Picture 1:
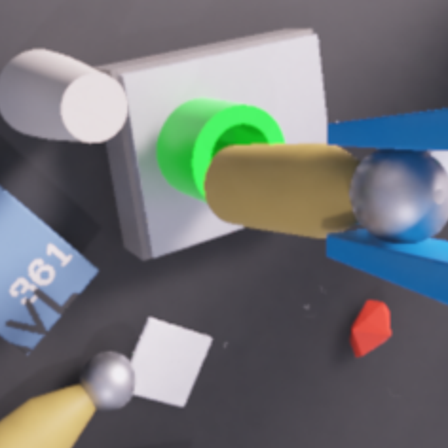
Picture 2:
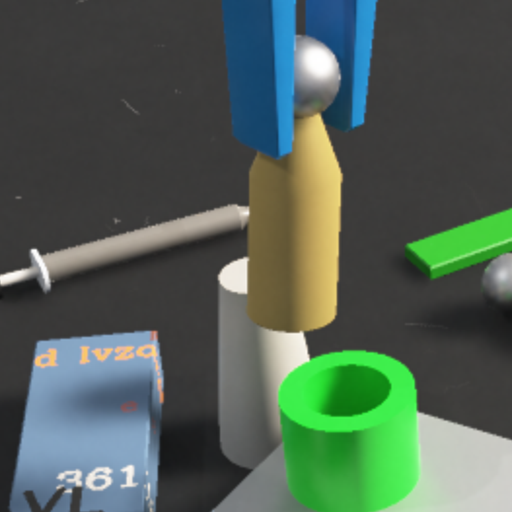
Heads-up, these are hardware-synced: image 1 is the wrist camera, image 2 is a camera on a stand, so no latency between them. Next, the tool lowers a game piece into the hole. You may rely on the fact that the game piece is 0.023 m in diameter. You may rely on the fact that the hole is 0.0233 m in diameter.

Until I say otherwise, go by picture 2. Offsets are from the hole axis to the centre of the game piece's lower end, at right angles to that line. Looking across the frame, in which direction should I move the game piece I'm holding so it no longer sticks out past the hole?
To the right.
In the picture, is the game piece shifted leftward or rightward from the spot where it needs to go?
It's shifted leftward.
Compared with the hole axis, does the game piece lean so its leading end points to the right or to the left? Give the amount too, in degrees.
7° left
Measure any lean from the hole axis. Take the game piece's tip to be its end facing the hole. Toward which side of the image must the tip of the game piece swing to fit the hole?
Right
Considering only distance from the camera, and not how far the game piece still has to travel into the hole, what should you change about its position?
Move it closer to the camera
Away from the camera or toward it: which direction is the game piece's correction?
Toward the camera.
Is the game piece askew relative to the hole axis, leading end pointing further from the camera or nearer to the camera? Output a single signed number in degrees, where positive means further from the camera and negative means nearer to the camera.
-6
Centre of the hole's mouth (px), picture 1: (241, 158)
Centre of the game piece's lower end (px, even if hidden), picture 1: (237, 185)
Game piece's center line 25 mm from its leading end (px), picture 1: (287, 188)
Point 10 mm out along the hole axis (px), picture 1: (258, 163)
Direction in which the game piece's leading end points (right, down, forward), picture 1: [-0.45, 0.06, 0.89]
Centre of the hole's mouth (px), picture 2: (346, 390)
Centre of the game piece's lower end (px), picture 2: (291, 313)
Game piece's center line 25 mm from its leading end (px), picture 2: (294, 224)
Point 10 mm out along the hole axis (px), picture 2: (343, 358)
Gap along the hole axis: 20.3 mm
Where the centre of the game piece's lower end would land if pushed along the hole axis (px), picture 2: (298, 378)
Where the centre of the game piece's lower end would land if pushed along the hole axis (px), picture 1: (203, 172)
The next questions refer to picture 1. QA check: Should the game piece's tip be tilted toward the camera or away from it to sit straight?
The tip should be tilted 3° toward the camera.
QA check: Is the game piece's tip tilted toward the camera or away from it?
The tip is tilted 3° away from the camera.
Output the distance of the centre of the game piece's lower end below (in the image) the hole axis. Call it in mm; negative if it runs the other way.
8.1
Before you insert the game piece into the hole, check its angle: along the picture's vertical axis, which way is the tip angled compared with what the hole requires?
Down
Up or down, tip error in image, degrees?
Down 9°
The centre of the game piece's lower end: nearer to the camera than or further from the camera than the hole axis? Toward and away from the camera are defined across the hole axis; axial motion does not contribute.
Nearer
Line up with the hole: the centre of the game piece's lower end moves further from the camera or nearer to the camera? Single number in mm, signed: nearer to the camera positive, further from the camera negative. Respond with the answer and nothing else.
-12.0
